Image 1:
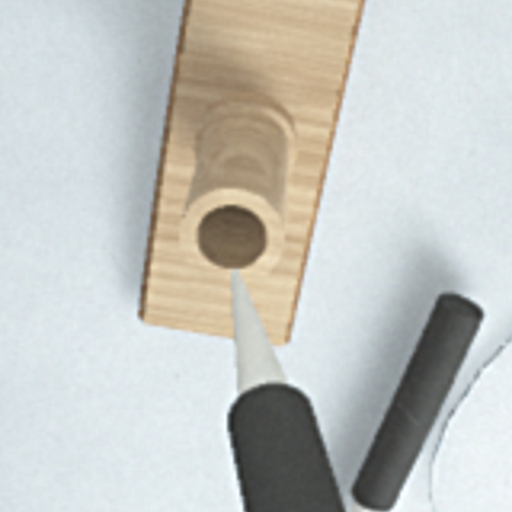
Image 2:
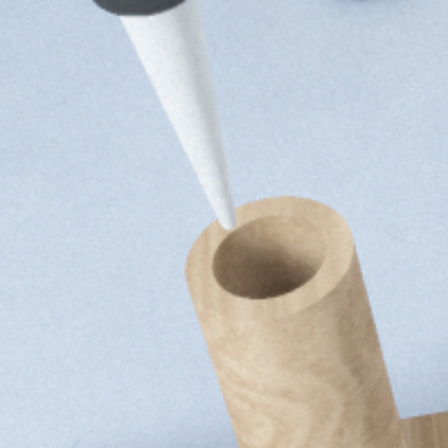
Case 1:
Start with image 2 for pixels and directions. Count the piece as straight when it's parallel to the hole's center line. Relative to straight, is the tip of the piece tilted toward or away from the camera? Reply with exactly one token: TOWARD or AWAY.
AWAY
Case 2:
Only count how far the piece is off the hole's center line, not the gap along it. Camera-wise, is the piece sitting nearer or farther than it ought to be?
nearer
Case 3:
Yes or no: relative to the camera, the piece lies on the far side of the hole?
No
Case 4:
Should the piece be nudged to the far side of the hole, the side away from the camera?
Yes
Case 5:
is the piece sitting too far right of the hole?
no
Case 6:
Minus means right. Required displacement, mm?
-4.0 mm
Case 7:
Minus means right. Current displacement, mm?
4.0 mm
